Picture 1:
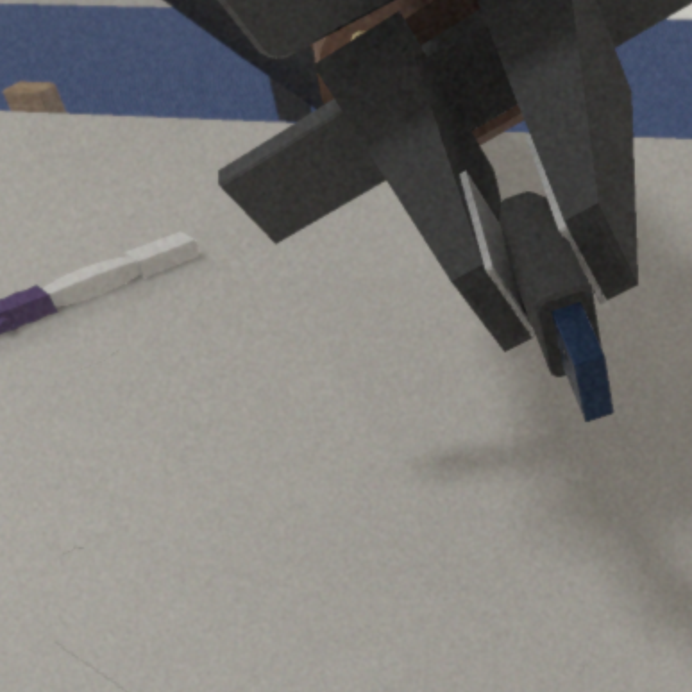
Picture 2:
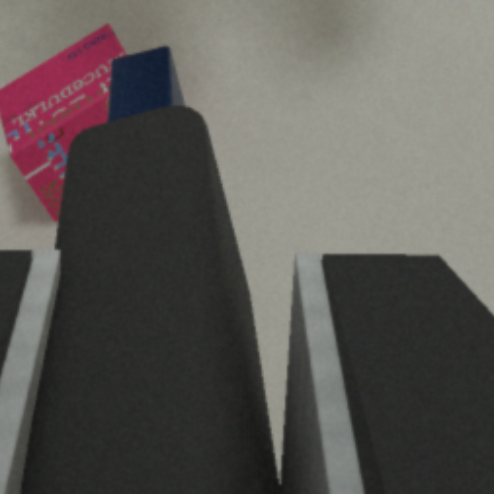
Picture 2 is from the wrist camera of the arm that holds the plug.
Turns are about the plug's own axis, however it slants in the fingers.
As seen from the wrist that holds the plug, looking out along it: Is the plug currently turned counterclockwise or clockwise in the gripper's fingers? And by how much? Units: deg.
Counterclockwise, 15 degrees
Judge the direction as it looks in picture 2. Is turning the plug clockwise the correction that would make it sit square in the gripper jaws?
Yes
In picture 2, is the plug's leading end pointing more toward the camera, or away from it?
Away
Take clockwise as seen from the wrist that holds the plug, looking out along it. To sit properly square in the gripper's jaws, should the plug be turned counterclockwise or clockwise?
Clockwise
